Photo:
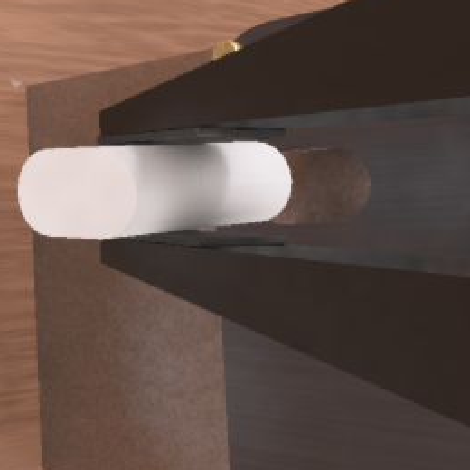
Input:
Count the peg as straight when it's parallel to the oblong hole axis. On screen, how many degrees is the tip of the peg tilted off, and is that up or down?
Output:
2.9°, up
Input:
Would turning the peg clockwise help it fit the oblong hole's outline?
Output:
No.
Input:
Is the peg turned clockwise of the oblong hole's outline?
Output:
Yes.
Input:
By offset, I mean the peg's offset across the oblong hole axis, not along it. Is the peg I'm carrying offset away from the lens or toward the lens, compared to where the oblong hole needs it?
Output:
It's offset toward the lens.
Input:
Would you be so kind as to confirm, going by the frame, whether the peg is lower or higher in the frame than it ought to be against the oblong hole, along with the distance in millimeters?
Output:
Higher, 0.7 mm
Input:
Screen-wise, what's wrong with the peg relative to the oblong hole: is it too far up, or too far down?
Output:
It's too far up on the screen.
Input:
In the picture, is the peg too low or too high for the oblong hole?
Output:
It's too high in the picture.
